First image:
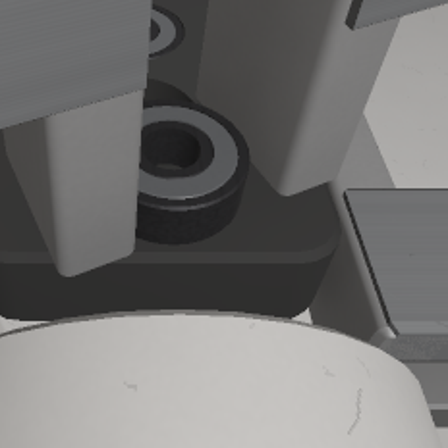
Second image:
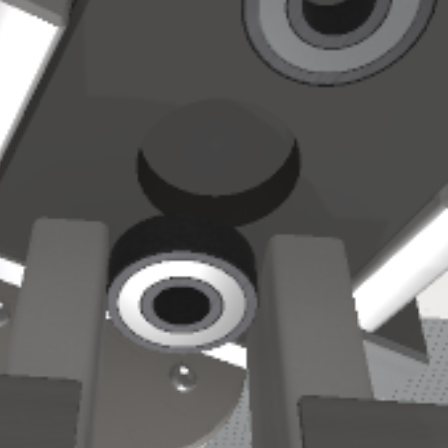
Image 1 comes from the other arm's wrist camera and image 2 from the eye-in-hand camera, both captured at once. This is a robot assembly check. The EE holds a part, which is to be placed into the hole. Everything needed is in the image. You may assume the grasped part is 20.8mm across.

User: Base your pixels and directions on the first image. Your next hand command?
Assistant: Move the part 0.0055 m left and 0.0160 m farther from the camera. Then guide it straight in.
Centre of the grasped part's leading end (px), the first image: [167, 184]
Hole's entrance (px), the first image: [136, 116]
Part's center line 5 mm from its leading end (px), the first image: [170, 160]
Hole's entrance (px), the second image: [218, 168]
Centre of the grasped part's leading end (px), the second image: [181, 268]
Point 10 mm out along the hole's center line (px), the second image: [220, 219]
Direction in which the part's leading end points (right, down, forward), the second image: [0.04, -0.70, 0.71]
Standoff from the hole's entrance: 0.0019 m
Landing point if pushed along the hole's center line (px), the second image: [182, 258]
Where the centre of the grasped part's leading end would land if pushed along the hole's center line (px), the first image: [166, 193]
